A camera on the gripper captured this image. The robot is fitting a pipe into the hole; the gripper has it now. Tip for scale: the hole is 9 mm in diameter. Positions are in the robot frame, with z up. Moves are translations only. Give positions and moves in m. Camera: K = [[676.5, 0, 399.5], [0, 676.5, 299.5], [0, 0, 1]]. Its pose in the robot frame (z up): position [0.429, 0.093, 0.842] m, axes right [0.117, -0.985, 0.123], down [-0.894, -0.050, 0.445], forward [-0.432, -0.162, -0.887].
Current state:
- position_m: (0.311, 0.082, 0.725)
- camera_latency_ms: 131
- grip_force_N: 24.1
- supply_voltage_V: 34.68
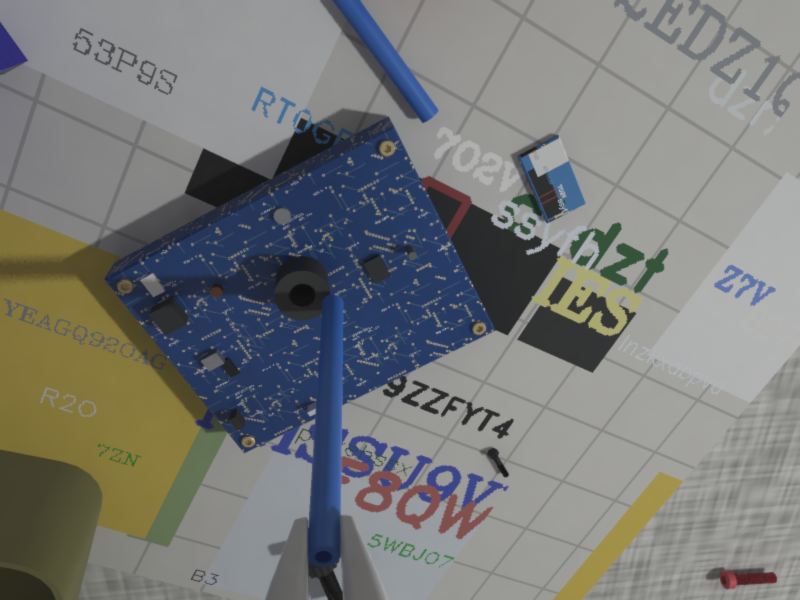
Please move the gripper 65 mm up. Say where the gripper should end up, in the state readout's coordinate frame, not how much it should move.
(0.311, 0.082, 0.790)
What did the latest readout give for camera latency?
131 ms
